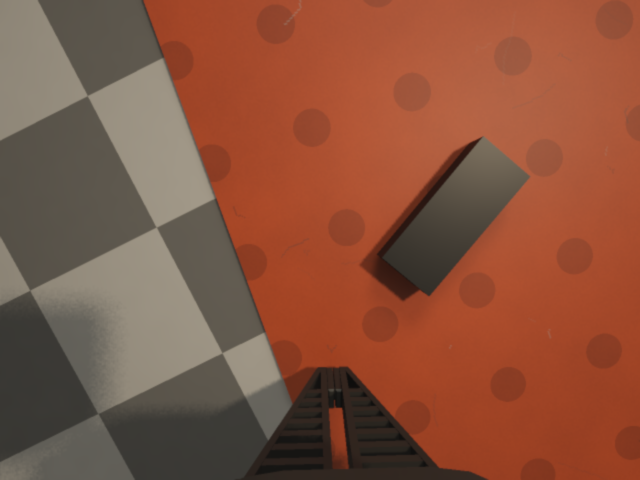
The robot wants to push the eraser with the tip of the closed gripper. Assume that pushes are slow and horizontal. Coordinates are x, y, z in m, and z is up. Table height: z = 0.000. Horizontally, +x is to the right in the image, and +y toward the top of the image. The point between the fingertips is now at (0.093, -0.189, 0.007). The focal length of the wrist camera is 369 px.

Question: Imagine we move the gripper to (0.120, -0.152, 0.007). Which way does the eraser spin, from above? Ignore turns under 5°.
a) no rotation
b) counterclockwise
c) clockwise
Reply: a

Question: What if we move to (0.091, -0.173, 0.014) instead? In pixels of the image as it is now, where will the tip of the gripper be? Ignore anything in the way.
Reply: (328, 337)

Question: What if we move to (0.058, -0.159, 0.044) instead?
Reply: (198, 320)
